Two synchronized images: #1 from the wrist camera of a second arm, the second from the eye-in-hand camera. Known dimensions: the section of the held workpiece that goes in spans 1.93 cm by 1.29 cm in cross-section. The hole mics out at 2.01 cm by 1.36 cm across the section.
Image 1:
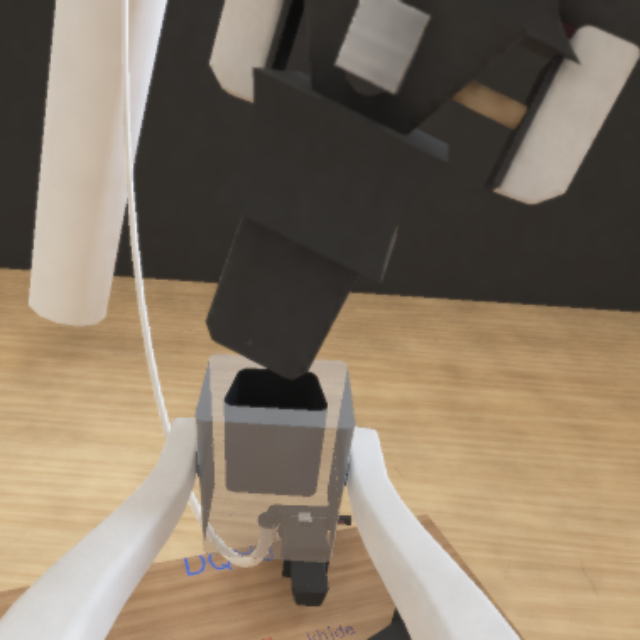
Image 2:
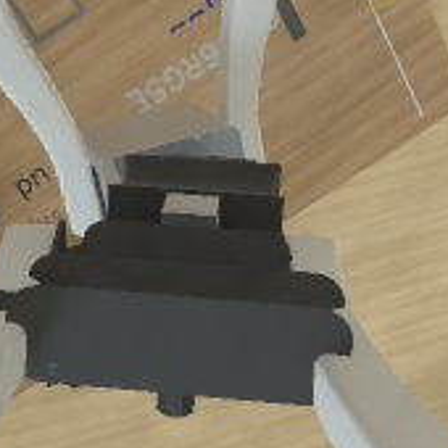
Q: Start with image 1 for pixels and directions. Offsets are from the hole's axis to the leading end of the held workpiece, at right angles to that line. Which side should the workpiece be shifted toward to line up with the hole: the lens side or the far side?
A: the far side
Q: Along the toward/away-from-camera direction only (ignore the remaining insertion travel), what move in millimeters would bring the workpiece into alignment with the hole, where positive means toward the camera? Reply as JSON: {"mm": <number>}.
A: {"mm": -5}
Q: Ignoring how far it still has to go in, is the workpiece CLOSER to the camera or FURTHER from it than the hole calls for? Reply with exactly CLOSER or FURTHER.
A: CLOSER
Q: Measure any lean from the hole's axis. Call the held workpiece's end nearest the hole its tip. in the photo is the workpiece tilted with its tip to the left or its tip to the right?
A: left
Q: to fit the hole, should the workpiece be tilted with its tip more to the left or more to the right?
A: right
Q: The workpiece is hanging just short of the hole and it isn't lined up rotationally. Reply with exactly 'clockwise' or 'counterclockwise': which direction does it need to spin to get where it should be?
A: counterclockwise
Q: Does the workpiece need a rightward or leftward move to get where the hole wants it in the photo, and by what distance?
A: Rightward, 4 mm
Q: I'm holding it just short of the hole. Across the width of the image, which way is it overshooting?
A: To the left.
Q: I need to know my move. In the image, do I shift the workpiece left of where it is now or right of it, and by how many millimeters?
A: Right of it, 4 mm
